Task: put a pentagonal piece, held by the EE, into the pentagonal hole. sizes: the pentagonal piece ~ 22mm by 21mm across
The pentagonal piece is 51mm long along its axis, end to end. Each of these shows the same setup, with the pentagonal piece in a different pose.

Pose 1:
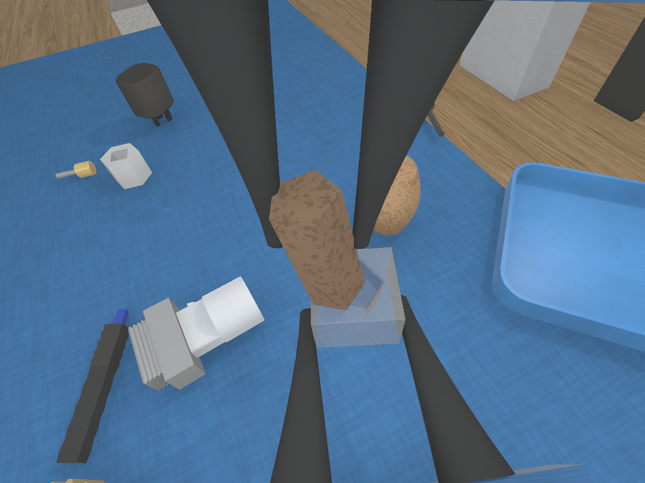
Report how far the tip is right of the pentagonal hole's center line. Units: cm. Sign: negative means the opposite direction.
-0.74

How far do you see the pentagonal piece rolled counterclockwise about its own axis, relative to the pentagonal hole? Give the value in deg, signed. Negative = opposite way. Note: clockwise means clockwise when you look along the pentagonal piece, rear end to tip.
-1

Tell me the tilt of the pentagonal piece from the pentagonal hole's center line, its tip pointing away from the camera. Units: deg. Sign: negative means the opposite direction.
0

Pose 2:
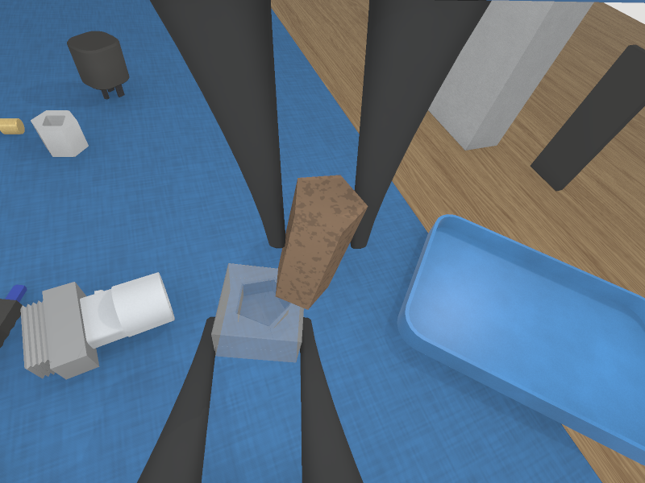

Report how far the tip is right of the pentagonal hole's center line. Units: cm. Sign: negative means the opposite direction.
1.46

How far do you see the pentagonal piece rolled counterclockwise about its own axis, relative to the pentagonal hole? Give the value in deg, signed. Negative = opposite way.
1

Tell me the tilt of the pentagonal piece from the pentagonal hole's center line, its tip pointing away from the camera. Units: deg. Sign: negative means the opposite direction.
4

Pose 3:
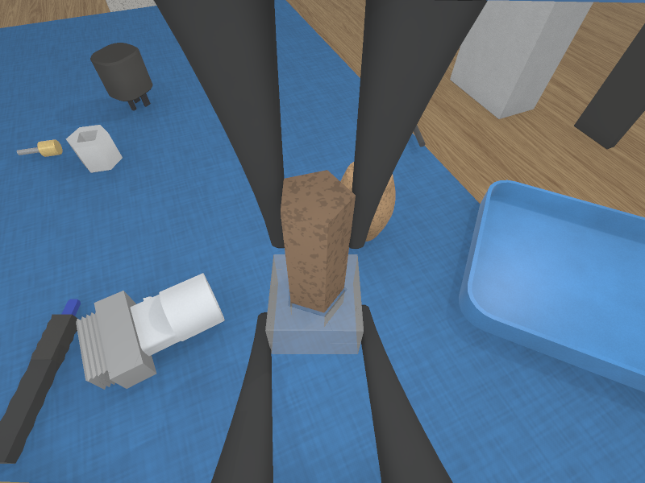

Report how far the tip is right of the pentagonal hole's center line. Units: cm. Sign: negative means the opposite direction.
0.00

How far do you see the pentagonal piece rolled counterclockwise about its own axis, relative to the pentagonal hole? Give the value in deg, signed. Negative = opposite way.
0

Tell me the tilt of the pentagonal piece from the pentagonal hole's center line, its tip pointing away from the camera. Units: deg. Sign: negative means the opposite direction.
0

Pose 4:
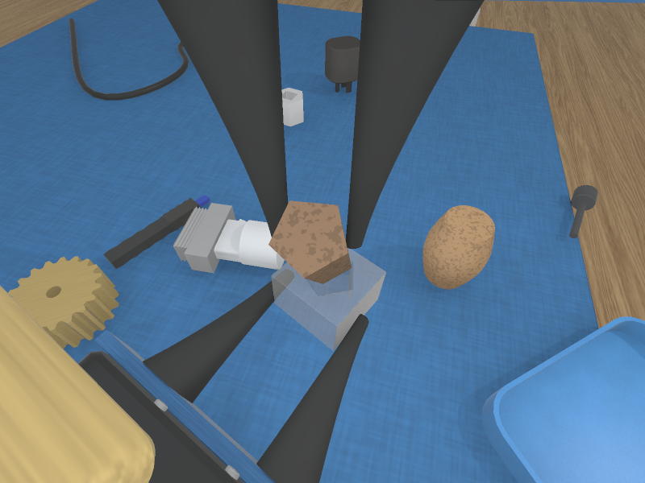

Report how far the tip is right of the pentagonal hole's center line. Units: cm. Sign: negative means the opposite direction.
-0.20

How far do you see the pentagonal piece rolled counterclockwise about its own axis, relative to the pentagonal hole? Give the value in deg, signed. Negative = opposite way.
14

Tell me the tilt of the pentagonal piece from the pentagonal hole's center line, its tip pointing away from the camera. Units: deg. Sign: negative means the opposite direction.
32

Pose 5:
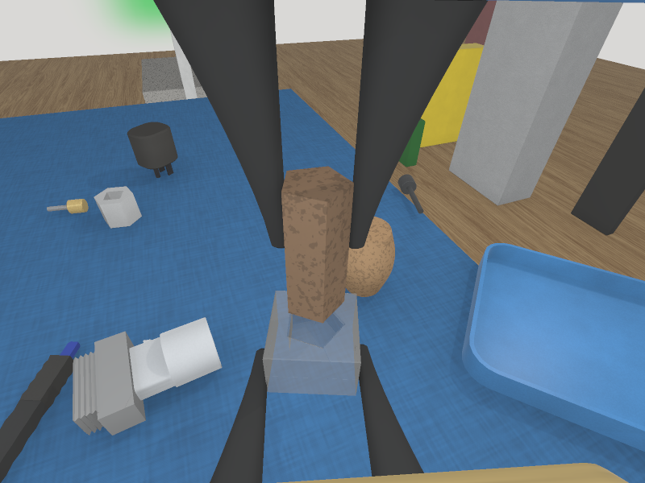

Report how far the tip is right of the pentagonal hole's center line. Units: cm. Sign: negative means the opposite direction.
0.00

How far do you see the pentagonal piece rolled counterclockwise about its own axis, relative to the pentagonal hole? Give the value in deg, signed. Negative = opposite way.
0

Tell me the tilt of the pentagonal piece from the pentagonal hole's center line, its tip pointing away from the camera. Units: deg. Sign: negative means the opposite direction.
0

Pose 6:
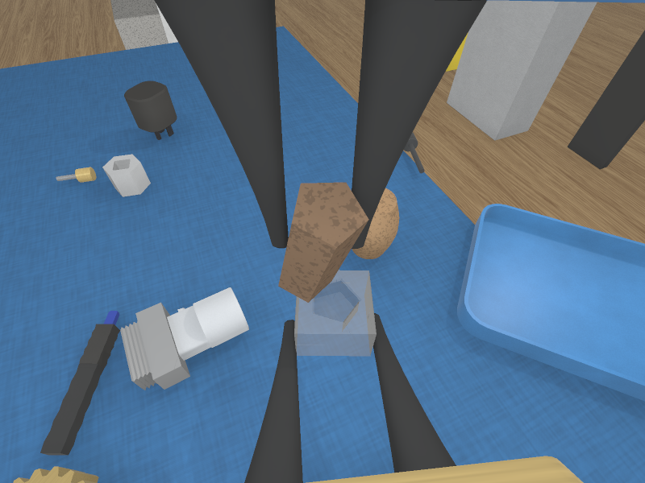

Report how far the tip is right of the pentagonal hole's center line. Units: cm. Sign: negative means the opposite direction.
-1.35

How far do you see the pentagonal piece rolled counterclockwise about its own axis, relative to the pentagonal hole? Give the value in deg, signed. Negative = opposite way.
-7

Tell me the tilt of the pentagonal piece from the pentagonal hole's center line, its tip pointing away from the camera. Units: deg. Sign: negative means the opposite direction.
15

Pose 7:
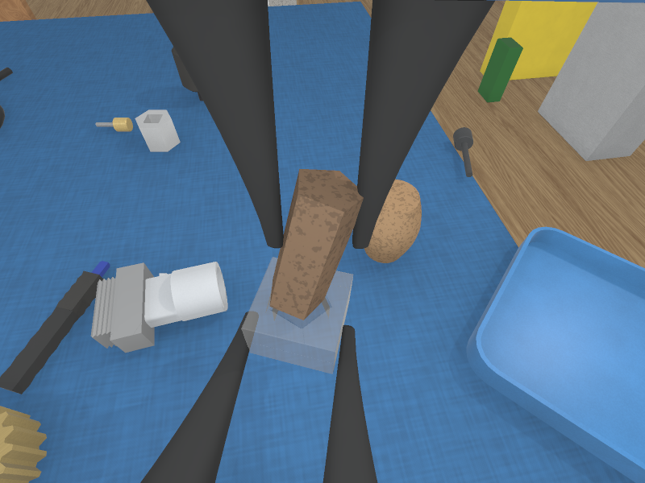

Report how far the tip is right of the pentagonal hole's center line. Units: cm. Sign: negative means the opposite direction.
-0.21

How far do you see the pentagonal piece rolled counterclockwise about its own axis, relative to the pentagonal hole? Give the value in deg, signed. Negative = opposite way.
14

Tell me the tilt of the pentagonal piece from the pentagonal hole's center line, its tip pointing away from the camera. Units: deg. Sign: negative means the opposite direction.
-7
